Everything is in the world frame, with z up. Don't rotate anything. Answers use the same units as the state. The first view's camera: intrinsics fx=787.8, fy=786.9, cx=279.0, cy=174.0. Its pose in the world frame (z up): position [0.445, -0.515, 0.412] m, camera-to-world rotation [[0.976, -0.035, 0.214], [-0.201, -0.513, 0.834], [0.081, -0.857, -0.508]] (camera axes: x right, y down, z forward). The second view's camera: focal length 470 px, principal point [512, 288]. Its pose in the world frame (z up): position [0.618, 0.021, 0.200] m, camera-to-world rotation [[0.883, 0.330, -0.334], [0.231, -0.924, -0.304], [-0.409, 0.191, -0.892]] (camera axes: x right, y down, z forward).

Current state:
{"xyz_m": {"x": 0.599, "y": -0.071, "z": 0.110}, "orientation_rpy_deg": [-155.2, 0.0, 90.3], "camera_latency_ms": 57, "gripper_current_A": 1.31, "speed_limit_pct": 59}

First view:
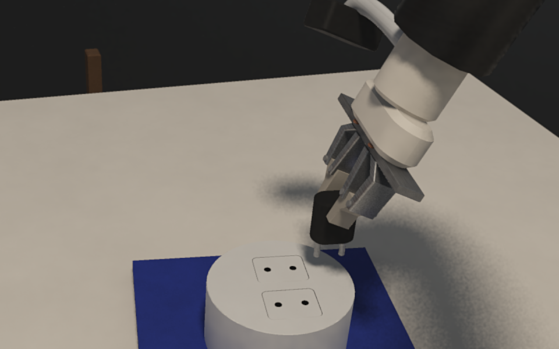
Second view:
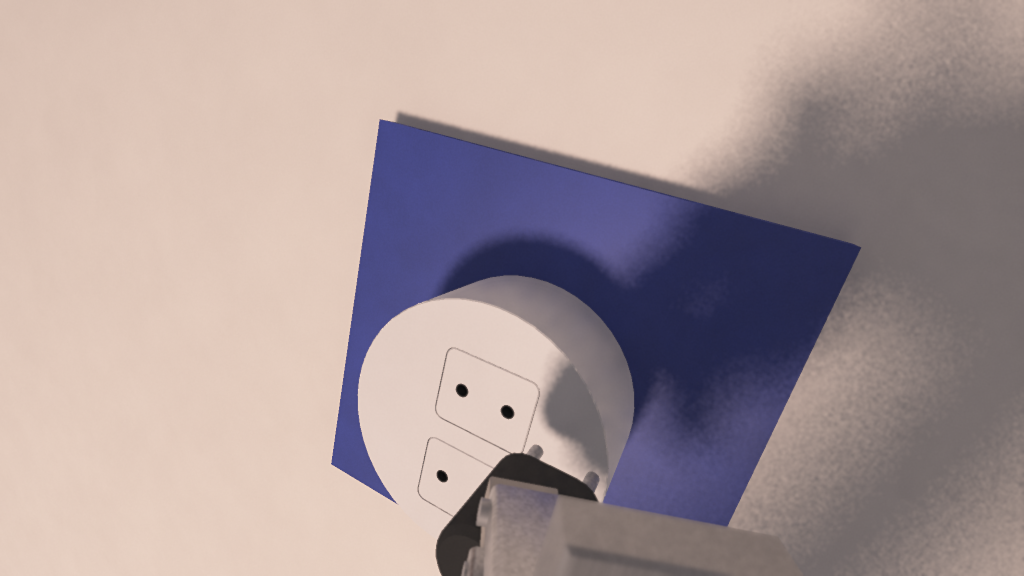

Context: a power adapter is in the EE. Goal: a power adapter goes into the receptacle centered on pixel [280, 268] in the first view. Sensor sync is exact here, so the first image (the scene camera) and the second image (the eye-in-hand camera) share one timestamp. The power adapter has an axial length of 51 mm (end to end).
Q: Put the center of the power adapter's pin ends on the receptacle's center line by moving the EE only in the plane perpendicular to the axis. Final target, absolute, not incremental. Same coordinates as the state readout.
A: {"x": 0.564, "y": -0.070, "z": 0.110}
